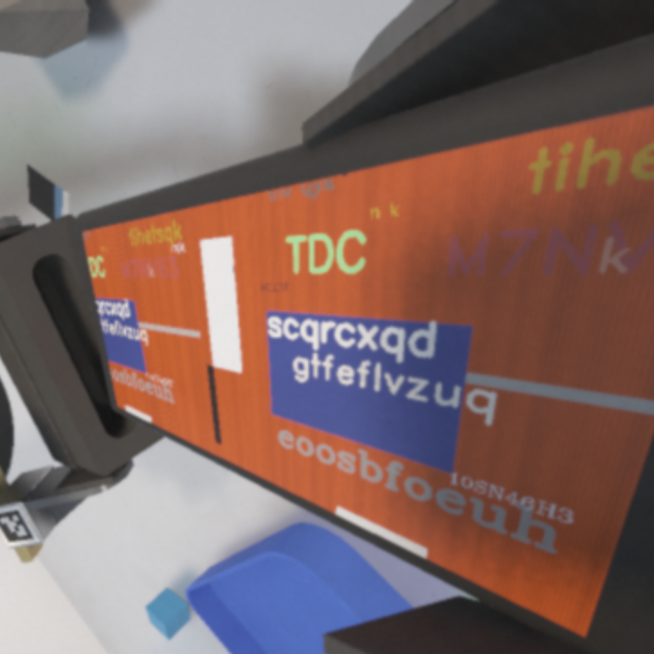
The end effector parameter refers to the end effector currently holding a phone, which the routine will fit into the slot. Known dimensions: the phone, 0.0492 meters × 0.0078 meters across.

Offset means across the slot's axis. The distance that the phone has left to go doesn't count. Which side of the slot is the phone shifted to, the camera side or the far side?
The far side, 2 mm.
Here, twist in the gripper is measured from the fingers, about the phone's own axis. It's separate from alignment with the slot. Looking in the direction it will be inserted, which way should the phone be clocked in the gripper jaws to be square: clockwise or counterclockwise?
Clockwise
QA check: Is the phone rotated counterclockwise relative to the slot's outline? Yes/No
No
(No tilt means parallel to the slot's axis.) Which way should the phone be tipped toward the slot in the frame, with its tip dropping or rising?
dropping
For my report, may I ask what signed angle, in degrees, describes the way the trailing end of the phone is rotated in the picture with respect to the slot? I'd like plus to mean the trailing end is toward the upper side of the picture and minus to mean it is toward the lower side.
-12°
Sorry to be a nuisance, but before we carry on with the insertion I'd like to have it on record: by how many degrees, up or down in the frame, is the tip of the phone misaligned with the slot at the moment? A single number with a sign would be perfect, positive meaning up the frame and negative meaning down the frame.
+12°
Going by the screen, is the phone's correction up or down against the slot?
The correction is down on the screen.
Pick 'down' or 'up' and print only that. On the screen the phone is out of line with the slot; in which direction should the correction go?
down
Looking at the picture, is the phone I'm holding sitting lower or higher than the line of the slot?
higher
